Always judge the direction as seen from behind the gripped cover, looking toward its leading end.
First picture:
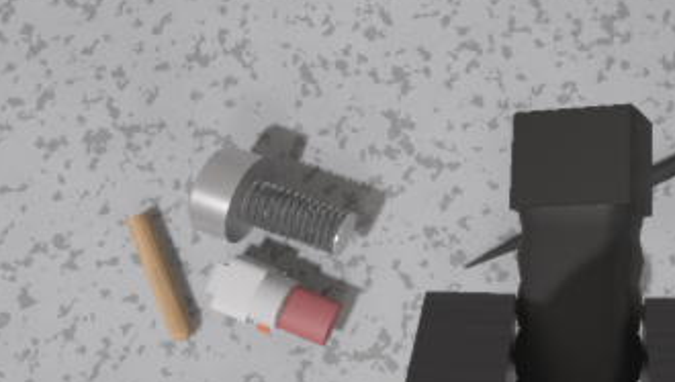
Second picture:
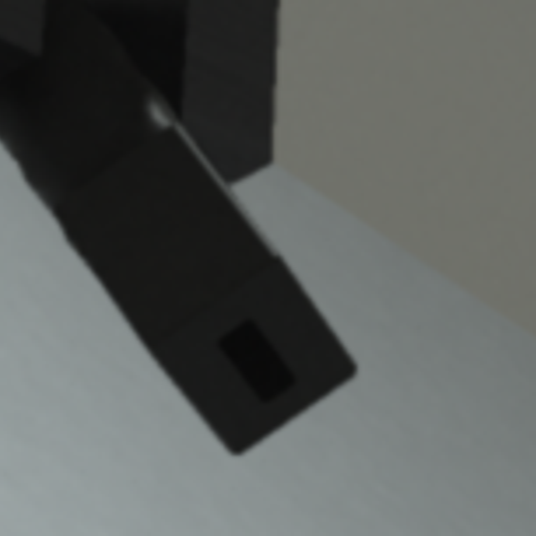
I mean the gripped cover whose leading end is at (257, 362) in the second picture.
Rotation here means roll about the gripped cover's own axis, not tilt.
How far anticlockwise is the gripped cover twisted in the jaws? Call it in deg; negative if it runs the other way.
19

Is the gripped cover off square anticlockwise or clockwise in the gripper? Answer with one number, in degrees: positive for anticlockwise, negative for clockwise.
19

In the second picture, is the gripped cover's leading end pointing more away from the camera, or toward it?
toward
